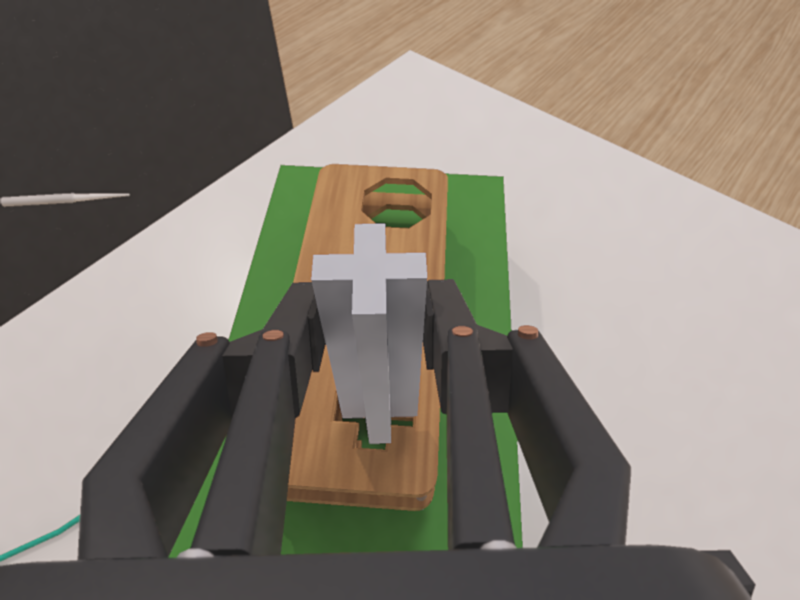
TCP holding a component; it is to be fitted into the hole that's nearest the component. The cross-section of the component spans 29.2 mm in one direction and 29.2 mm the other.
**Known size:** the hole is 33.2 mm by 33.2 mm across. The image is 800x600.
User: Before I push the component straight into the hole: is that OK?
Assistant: No. Turn the component 6° clockwise, as seen from its back end. Move the component 2.4 mm to the left and 4.5 mm further from the camera. Then slide it straight in.
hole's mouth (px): (374, 409)
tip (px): (380, 407)
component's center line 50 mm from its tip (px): (375, 344)
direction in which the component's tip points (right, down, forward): [0.00, 0.57, 0.82]
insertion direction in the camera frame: [0.00, 0.57, 0.82]
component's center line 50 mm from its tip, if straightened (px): (375, 344)
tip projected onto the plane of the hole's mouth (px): (380, 418)
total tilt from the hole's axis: 0°
